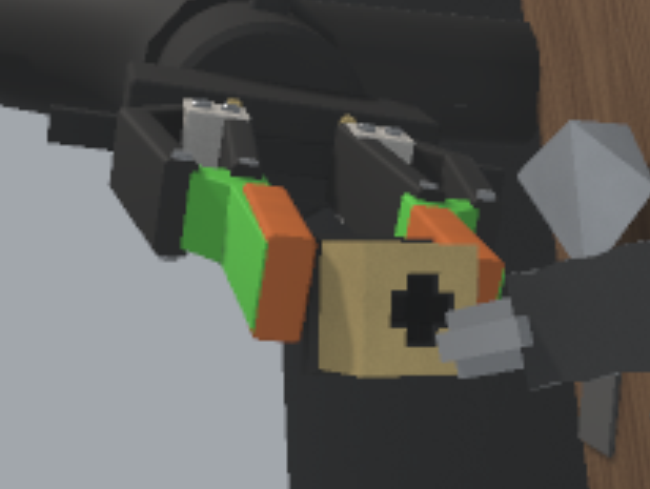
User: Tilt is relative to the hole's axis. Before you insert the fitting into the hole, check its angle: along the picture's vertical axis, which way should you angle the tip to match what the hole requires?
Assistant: Up
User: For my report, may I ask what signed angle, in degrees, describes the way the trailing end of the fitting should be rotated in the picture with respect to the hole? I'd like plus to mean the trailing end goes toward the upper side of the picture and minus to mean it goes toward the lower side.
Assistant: -12°
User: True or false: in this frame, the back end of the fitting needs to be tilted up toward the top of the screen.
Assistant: False
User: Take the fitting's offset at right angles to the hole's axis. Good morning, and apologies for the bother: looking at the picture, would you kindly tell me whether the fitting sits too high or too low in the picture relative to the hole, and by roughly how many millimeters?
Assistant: Too low, by 5.5 mm
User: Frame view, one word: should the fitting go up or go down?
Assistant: up
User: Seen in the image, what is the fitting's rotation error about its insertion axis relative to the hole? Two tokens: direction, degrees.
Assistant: anticlockwise 8
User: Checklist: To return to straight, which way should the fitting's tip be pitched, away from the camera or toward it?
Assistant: The tip should be pitched 8° away from the camera.
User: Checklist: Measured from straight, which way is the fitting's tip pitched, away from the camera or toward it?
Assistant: The tip is pitched 8° toward the camera.
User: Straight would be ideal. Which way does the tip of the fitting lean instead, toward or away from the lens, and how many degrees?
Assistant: Toward the lens, 8°
